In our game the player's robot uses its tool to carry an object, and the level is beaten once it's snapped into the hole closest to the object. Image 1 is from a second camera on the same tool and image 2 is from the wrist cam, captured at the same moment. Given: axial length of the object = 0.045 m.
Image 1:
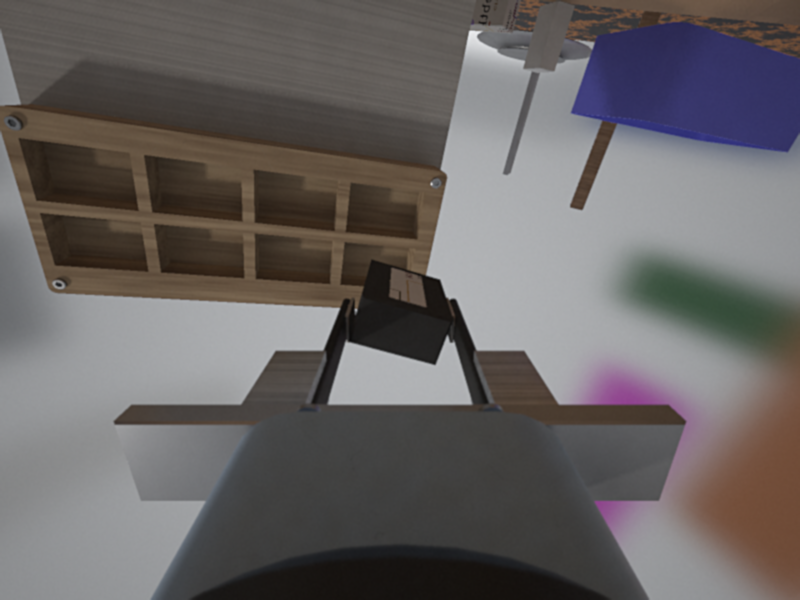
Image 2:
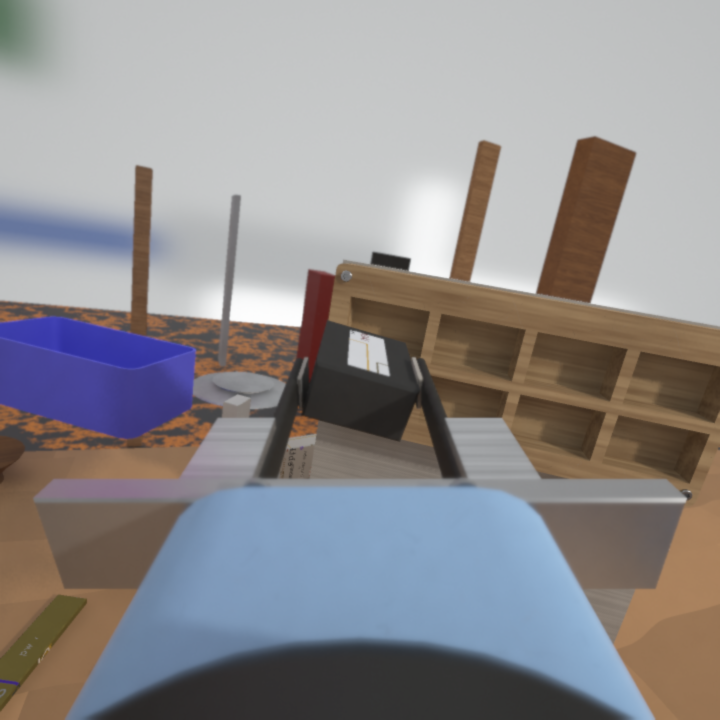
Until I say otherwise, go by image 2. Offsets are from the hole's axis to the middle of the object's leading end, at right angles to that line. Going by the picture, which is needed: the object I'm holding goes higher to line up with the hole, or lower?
higher

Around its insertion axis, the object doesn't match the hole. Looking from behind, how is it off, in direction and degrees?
Clockwise by 8.0°

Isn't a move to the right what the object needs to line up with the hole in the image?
Yes

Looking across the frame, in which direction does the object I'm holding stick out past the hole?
To the left.

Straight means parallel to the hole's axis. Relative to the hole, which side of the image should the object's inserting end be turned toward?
Right

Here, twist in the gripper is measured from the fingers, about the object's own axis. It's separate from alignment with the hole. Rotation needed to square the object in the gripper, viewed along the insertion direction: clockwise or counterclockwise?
Counterclockwise

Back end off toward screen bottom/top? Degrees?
Toward screen bottom, 8.3°

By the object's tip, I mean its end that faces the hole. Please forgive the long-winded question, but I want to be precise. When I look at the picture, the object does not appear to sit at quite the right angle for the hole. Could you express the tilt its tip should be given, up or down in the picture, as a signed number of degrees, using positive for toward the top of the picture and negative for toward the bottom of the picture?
-8.3°
